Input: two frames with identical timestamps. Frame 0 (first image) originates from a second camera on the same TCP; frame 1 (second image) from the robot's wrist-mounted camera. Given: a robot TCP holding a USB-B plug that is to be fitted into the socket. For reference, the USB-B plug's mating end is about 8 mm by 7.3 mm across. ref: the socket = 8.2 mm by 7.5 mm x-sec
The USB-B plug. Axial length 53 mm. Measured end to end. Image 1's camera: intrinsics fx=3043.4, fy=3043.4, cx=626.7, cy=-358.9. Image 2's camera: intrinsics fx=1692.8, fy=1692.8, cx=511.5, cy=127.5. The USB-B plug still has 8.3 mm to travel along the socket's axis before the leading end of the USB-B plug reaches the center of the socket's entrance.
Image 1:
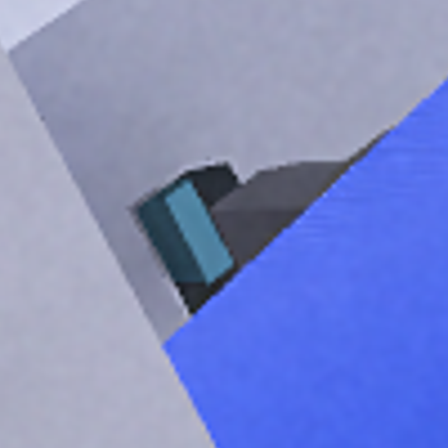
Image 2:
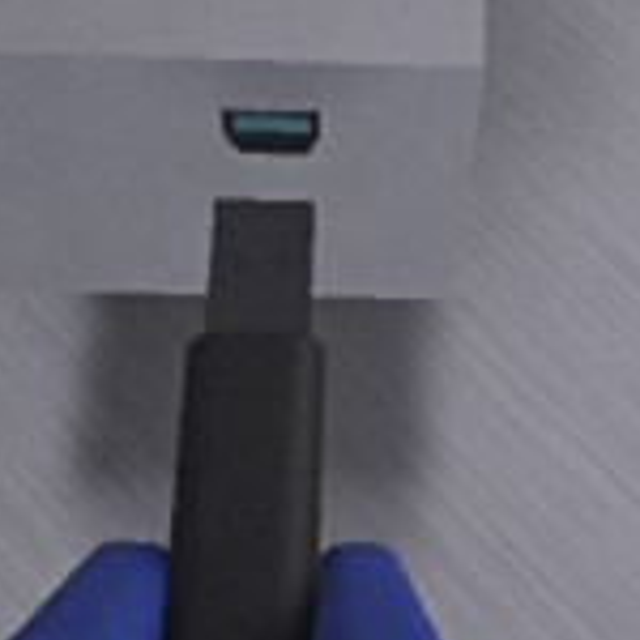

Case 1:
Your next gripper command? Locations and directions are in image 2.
It's lined up and straight, so guide it straight in.
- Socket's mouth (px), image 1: [206, 231]
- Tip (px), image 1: [277, 231]
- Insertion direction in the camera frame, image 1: [-0.64, 0.15, 0.75]
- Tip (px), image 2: [266, 218]
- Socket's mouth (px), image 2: [271, 132]
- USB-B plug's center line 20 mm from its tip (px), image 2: [251, 451]
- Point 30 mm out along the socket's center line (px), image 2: [250, 473]
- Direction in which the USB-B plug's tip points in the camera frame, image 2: [-0.02, -0.86, 0.50]
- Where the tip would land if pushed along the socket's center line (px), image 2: [271, 132]
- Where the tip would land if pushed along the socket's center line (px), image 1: [205, 231]
